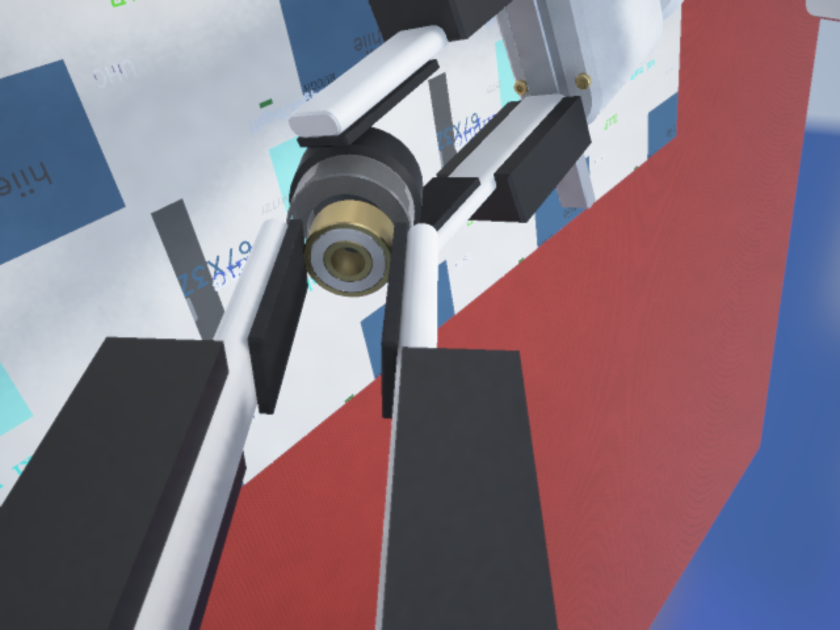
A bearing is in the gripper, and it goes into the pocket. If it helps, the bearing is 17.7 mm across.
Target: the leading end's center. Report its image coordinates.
(354,238)
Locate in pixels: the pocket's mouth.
(349,231)
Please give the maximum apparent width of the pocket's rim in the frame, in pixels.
85 px
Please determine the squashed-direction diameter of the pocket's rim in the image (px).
71 px
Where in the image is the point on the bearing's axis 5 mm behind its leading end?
(350,252)
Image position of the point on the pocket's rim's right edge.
(389,241)
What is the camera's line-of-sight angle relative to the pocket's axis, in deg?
31.8°
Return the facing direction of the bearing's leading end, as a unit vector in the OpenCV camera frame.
[0.06, -0.61, 0.79]
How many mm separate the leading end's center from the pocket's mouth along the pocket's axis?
8.5 mm
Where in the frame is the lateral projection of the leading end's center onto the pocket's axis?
(344,253)
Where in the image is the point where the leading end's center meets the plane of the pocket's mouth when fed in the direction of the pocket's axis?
(358,217)
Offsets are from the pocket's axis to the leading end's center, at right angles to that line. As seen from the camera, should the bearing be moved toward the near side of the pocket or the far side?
far
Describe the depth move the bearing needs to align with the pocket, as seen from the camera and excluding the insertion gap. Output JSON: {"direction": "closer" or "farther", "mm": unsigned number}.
{"direction": "farther", "mm": 4.0}
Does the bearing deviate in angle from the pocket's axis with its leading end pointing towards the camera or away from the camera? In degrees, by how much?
towards, 1.3°
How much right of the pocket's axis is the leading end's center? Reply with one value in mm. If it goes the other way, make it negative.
+1.3
